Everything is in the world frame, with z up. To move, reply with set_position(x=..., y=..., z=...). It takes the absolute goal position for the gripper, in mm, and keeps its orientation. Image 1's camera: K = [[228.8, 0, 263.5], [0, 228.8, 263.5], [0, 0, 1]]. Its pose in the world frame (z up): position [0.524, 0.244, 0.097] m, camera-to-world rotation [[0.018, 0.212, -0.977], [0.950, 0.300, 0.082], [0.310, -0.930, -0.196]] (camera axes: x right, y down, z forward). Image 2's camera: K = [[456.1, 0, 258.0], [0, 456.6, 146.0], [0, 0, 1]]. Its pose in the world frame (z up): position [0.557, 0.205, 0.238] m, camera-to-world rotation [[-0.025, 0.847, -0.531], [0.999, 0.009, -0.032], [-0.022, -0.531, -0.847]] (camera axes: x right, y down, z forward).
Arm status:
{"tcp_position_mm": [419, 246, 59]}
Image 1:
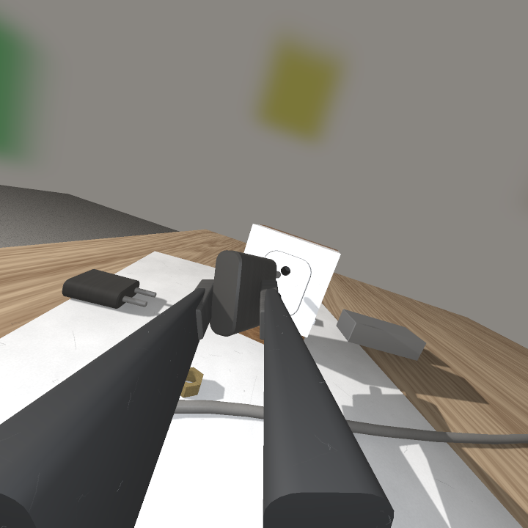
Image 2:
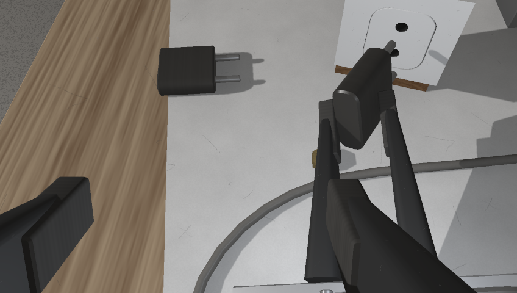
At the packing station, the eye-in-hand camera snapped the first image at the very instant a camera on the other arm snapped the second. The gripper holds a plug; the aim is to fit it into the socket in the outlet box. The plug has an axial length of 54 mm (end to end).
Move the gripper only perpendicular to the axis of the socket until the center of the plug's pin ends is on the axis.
set_position(x=419, y=246, z=60)

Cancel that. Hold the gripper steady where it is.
set_position(x=419, y=246, z=59)
